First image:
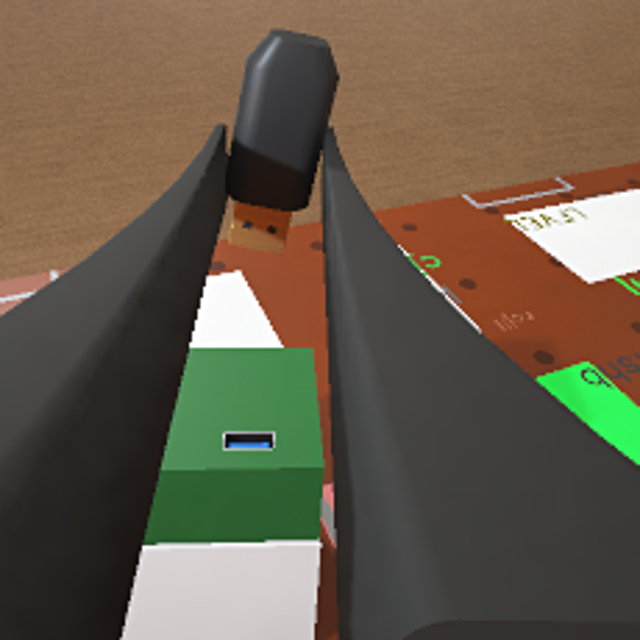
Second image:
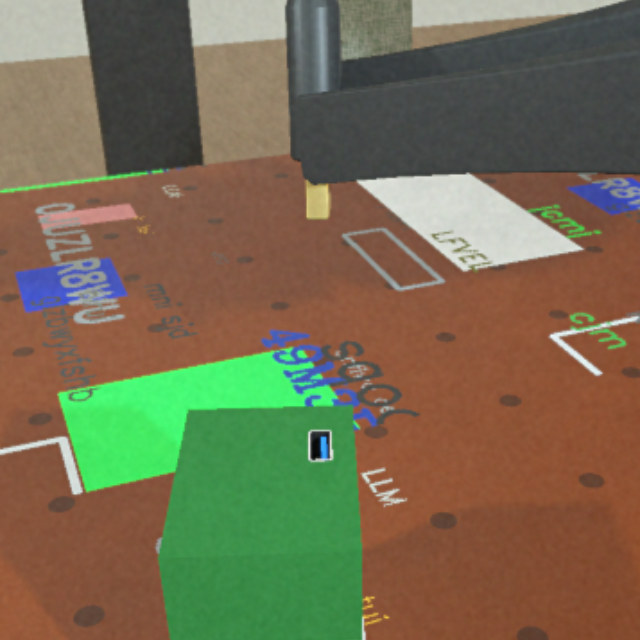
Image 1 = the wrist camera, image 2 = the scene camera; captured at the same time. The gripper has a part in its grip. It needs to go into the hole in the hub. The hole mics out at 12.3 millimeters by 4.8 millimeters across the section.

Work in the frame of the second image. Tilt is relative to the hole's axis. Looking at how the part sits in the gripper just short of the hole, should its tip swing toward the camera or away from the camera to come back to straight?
Its tip should swing 10° away from the camera.
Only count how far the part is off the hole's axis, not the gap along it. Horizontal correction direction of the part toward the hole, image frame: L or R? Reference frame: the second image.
L
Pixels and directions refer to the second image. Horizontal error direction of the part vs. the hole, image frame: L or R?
R
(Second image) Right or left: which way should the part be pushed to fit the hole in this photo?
It should be pushed to the left.
